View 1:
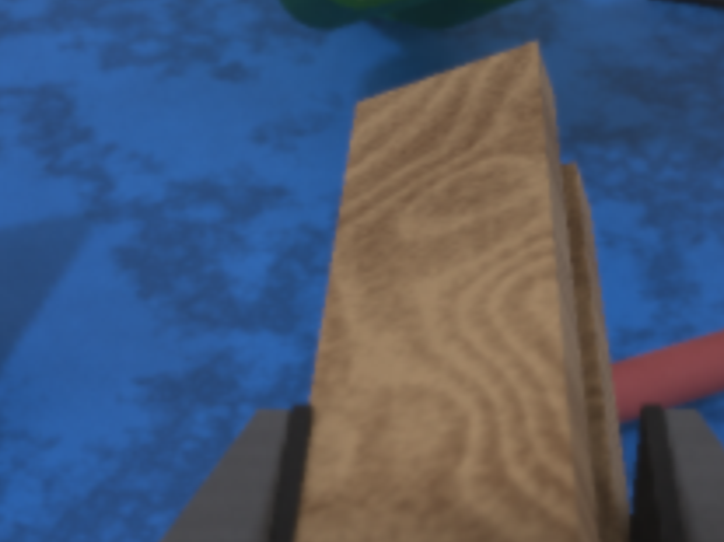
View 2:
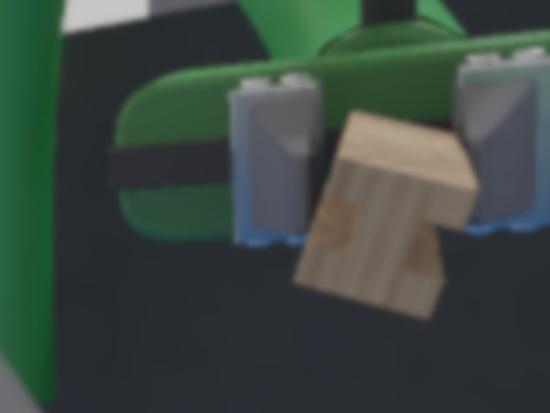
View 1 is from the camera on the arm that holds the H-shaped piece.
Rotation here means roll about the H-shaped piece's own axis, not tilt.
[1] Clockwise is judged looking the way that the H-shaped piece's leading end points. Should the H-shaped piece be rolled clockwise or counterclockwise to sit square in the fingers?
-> Clockwise
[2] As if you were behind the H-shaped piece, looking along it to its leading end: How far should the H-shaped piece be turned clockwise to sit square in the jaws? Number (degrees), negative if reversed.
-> 19.3
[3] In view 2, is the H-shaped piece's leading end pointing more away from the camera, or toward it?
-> Toward
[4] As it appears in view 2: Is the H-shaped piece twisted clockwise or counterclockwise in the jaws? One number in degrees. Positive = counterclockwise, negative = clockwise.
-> -19.3
